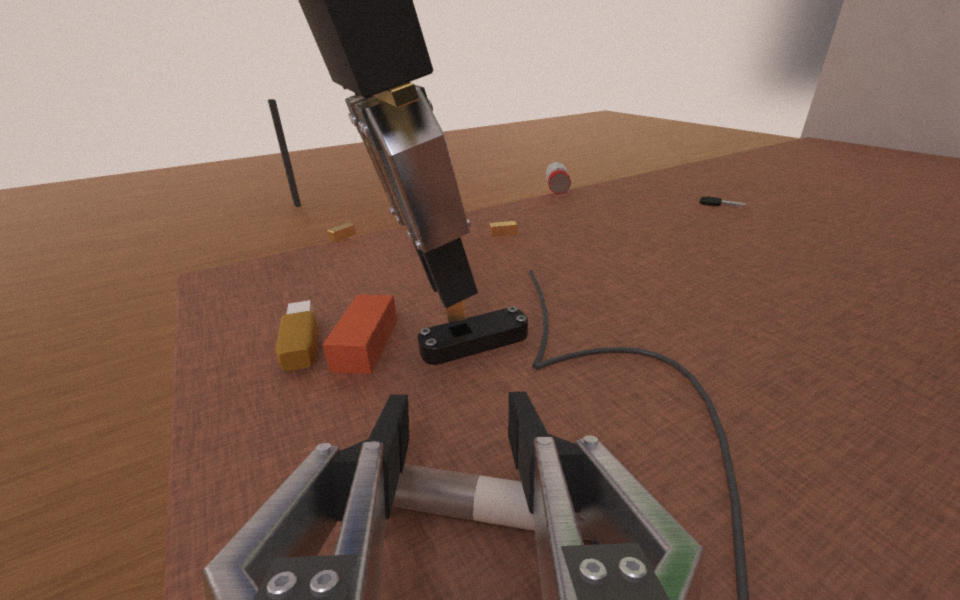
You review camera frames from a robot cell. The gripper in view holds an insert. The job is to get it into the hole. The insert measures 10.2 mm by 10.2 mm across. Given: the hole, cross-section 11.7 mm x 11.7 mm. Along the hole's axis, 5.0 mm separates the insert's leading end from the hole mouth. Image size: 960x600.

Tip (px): (457, 317)
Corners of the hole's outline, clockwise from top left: (448, 327), (466, 323), (473, 332), (454, 337)
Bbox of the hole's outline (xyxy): [448, 323, 473, 337]
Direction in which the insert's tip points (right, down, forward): [0.11, 0.85, 0.52]
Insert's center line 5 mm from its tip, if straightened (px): (456, 310)
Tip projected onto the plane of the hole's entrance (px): (457, 323)
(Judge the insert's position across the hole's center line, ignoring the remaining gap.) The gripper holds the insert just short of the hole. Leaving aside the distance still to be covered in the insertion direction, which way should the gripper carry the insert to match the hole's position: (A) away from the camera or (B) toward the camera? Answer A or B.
B
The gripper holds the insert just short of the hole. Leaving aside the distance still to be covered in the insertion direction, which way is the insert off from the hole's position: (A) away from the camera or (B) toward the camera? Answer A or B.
A
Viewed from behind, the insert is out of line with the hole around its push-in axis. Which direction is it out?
Clockwise
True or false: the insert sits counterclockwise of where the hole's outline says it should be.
False.
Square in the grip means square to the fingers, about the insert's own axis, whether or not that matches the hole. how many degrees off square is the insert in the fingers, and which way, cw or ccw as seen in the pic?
21° cw
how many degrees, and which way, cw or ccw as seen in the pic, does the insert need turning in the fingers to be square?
21° ccw
